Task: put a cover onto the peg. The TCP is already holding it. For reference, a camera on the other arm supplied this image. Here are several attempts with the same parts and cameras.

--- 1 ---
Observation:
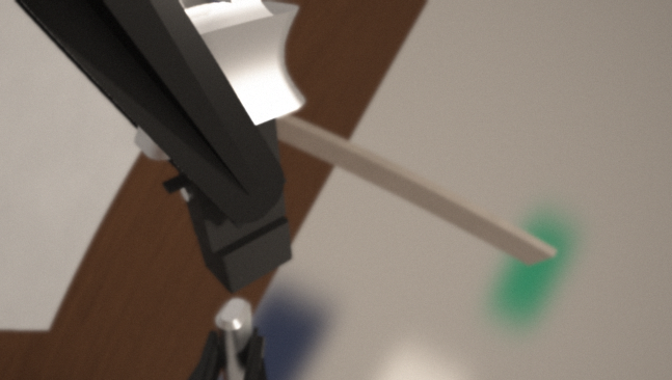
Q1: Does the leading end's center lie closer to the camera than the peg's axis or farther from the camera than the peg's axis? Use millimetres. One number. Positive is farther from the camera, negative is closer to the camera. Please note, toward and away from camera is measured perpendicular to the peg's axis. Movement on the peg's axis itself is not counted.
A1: -2.1
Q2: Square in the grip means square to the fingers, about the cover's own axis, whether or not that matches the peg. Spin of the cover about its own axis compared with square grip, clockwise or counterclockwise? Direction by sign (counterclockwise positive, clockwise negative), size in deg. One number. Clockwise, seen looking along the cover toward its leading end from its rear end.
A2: 0.0
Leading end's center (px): (248,261)

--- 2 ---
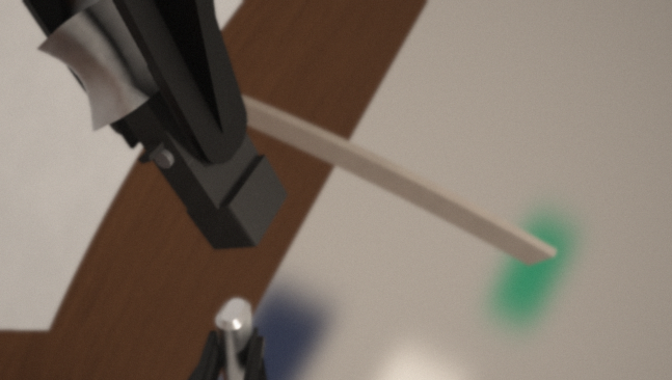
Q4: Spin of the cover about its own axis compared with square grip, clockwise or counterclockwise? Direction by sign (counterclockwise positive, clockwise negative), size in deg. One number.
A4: 9.7
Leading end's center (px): (251,221)
